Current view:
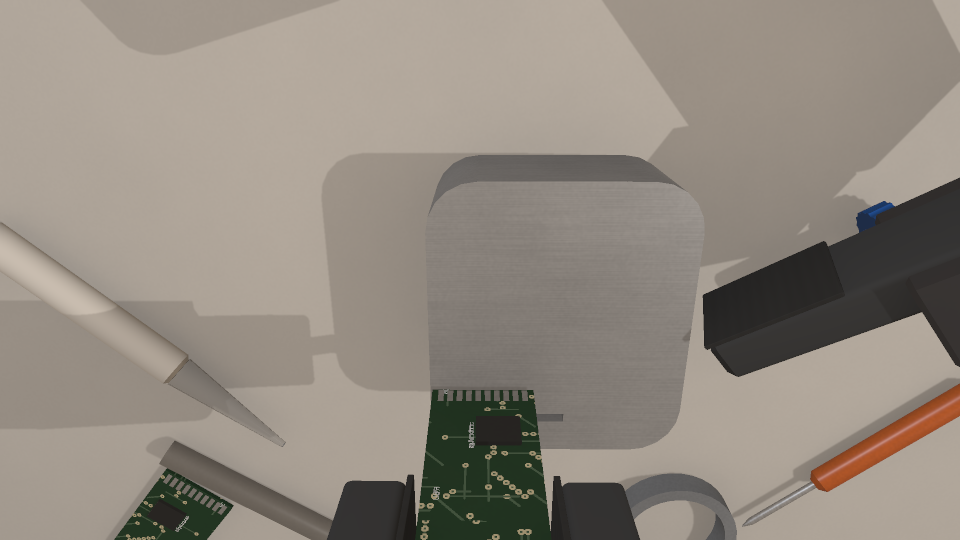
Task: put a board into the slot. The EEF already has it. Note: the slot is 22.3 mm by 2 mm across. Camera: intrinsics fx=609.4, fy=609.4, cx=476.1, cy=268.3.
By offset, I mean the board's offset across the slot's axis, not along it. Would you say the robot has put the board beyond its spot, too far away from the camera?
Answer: No
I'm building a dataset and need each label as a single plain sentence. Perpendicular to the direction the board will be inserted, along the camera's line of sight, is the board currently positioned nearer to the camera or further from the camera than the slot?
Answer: It is positioned nearer to the camera.
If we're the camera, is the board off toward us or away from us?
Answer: toward us
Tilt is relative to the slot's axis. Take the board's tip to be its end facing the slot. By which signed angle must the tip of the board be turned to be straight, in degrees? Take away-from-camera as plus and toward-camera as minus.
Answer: +5.5°
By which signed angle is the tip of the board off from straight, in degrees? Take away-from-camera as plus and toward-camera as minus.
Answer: -5.5°
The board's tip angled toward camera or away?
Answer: toward
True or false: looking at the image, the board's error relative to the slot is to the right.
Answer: False
